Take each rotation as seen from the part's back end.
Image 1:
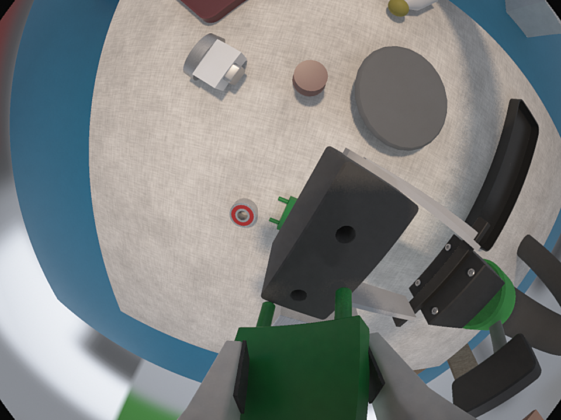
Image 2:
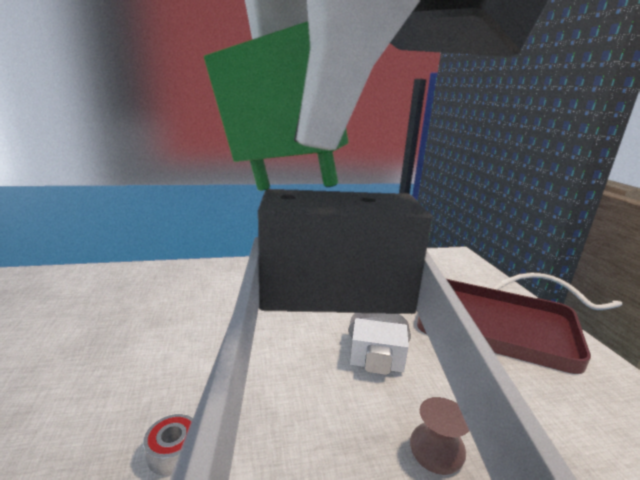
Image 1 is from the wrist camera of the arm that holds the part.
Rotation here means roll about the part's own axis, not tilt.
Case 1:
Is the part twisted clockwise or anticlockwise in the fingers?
anticlockwise
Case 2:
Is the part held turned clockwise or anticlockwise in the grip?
anticlockwise
